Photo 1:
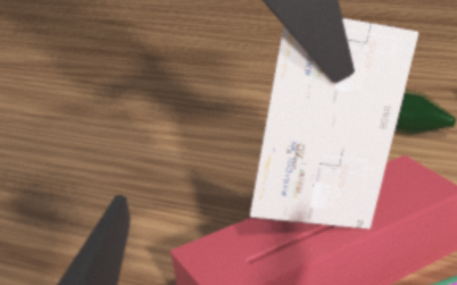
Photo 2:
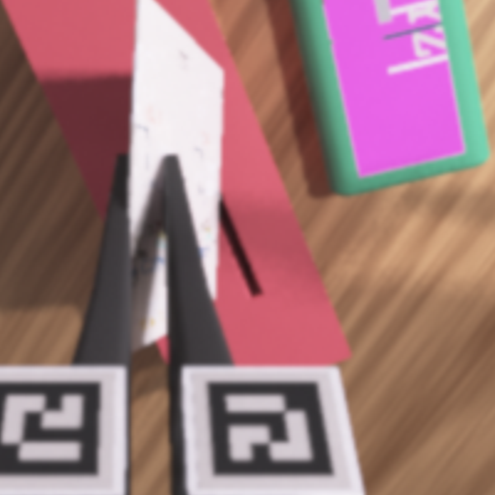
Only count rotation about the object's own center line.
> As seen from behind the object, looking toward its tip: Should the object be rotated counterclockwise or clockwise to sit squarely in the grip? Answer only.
Counterclockwise

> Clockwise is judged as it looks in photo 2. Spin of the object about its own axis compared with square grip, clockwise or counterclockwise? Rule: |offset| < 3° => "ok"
ok

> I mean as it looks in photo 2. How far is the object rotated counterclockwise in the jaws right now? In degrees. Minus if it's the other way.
-2

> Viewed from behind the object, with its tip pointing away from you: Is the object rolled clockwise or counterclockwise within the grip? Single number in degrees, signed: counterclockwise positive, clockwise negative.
-2

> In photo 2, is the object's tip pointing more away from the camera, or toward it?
Away
